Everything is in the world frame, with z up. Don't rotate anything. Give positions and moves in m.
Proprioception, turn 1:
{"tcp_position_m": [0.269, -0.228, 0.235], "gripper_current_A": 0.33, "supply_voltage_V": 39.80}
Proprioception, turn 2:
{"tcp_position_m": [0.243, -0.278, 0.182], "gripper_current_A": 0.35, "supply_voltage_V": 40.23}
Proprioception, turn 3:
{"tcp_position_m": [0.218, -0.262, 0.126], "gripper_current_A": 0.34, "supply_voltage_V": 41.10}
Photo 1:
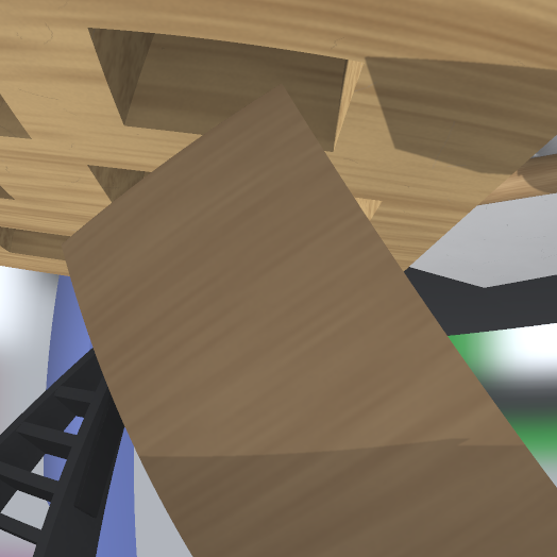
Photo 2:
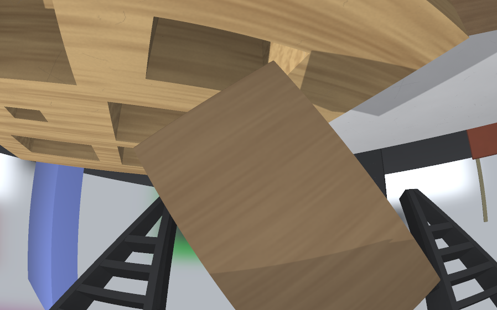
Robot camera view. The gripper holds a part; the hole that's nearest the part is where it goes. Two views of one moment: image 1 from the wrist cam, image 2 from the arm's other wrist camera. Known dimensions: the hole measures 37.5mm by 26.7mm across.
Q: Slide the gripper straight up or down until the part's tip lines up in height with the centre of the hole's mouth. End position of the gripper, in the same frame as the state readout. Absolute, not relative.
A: [0.218, -0.262, 0.111]
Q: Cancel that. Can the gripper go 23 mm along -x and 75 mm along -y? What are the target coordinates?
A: [0.195, -0.337, 0.126]
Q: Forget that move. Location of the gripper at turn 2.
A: [0.243, -0.278, 0.182]
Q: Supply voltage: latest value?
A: 41.10 V
